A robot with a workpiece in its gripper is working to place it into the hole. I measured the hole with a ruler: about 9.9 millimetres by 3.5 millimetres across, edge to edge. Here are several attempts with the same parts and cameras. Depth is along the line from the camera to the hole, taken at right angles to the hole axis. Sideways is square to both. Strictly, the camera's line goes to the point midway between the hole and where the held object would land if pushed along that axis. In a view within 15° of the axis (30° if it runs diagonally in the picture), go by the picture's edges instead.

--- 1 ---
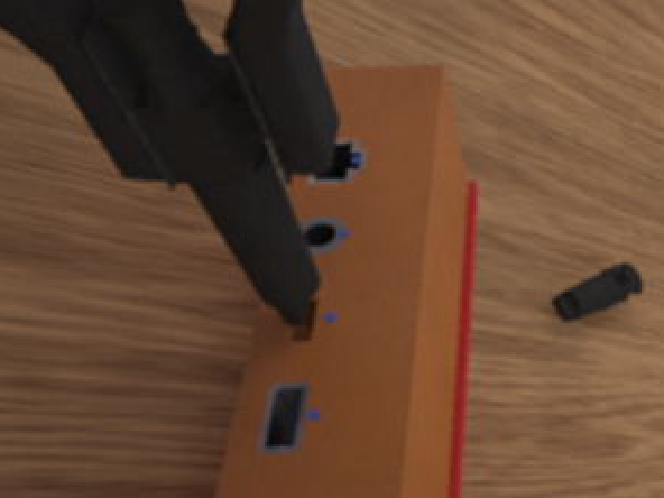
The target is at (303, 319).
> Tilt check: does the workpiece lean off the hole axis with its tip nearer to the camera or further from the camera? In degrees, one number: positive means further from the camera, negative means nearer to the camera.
-1
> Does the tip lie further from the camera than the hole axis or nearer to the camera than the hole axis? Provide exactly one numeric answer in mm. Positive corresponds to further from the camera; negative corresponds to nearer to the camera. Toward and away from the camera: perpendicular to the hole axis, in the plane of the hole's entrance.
1.3
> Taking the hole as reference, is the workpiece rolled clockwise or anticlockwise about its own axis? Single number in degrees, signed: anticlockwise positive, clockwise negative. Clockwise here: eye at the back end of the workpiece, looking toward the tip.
-4
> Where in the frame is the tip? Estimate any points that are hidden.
(300, 306)
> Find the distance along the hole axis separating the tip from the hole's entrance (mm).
1.9 mm

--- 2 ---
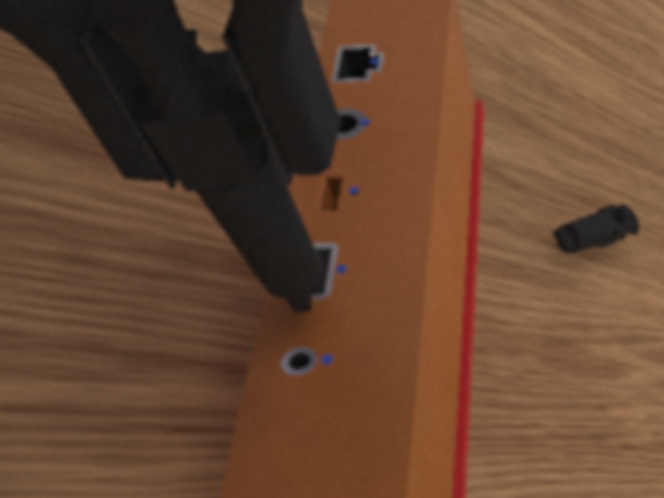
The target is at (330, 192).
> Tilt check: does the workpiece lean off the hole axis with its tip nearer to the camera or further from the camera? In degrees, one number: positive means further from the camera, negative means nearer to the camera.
5
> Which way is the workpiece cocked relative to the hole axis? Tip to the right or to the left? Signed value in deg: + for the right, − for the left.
2
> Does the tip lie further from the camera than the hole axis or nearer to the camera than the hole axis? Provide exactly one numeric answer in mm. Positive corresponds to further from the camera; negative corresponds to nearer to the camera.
-26.0
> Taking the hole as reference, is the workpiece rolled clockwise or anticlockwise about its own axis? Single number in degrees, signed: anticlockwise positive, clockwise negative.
7
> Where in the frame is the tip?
(303, 292)
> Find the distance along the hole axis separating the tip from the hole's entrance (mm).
1.4 mm

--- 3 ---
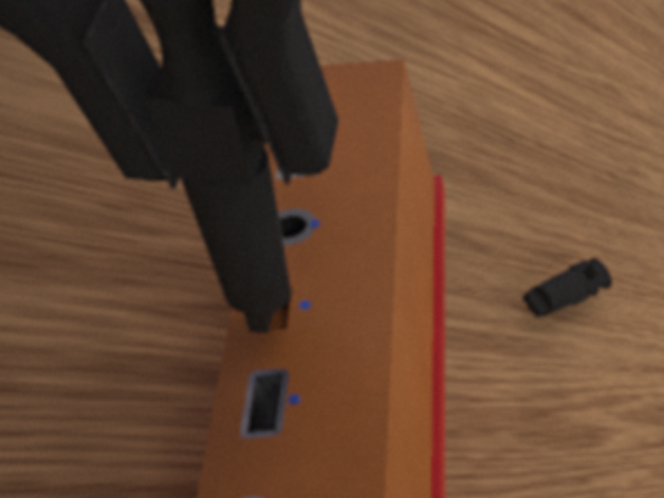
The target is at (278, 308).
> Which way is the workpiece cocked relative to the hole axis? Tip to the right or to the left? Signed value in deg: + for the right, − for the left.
-11
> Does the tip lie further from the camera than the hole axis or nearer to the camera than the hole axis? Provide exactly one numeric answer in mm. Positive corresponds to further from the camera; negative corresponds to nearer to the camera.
-2.4
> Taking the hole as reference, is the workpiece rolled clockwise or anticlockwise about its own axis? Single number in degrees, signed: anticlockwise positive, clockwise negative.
-4
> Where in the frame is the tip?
(264, 315)
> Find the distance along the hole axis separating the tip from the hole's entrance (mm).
2.0 mm

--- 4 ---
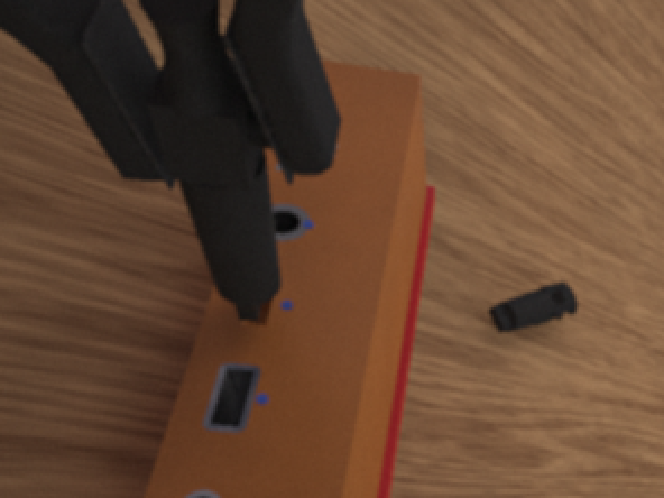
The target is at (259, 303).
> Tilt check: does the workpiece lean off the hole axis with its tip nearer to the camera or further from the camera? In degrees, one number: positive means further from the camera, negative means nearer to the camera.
2
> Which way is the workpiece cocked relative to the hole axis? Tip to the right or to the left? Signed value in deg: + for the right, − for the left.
-4
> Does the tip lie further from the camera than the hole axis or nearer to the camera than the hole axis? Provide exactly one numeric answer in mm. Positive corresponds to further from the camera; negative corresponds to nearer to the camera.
-2.5
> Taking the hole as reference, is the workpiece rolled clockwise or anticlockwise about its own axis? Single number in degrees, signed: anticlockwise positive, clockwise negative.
2
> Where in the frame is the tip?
(253, 302)
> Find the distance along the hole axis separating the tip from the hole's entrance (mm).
3.3 mm

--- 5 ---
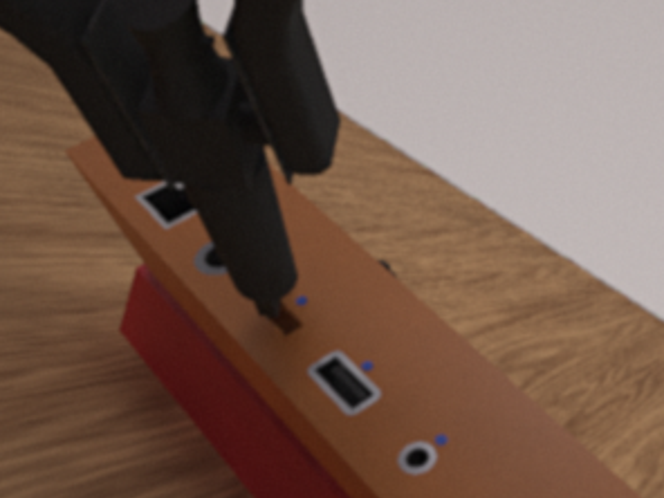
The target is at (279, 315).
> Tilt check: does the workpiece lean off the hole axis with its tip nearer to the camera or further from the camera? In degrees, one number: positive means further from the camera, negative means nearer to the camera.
8
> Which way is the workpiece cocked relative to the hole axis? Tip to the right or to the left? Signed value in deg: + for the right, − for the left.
-5
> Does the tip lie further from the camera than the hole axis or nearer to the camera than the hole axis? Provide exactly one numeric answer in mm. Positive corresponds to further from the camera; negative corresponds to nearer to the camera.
2.6
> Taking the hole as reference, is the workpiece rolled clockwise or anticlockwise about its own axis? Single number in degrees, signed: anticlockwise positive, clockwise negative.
-42
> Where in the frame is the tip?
(273, 297)
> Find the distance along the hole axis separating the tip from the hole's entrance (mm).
2.0 mm

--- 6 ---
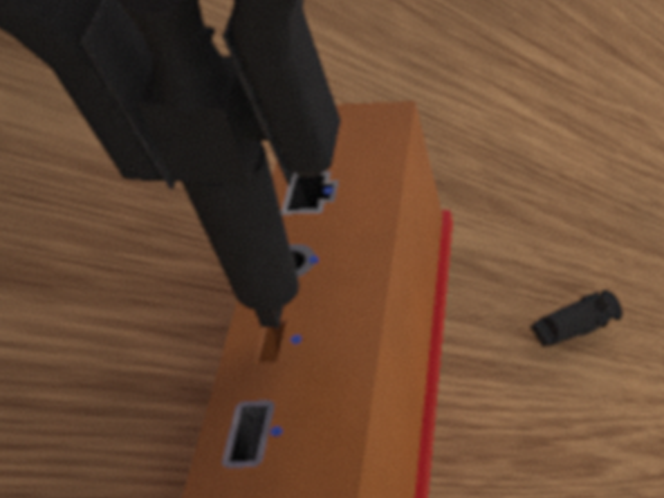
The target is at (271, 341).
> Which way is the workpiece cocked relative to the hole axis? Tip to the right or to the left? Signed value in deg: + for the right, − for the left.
-6
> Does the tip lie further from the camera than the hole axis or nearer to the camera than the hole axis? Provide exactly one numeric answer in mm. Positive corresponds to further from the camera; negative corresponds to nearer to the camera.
-2.6
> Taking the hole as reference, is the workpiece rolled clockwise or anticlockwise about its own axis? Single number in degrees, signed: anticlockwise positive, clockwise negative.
0
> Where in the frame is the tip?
(274, 309)
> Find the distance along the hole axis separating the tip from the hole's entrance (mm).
9.0 mm

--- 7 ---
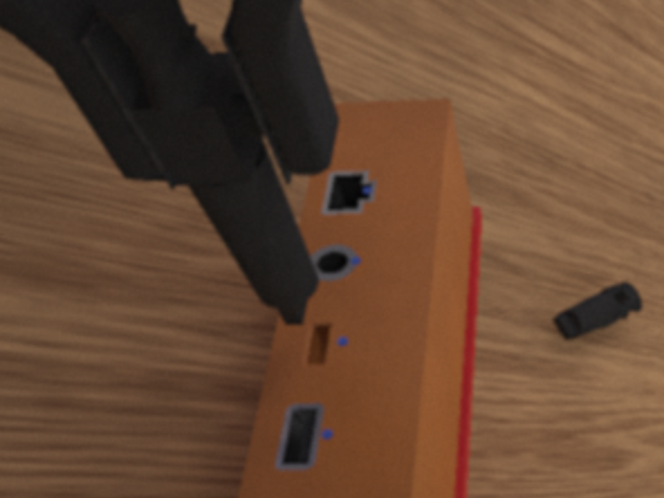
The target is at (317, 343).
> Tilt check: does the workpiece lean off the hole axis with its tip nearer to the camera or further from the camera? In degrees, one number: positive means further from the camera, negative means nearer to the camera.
0
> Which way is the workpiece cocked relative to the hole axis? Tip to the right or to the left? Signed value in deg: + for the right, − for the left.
0
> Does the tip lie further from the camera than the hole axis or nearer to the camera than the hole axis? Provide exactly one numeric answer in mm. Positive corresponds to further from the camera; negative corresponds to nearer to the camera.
0.0
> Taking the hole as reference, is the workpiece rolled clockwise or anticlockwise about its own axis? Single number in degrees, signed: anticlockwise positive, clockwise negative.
0
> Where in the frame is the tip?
(298, 306)
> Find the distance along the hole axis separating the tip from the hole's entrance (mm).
10.3 mm

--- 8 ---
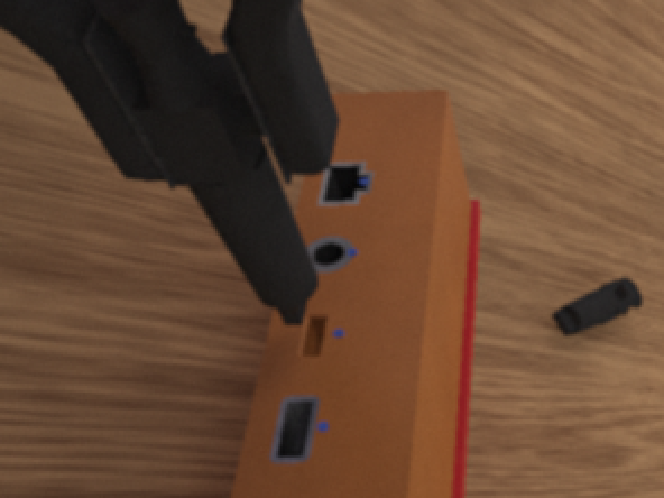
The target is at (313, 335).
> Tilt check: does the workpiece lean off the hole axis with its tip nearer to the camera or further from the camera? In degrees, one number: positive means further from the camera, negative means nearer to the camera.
0
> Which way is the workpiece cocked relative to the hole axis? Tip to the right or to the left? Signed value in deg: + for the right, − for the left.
0
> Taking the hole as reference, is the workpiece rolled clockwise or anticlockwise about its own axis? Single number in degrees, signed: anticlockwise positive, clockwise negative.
0
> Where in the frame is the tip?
(298, 306)
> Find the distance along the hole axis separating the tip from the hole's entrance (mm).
7.9 mm
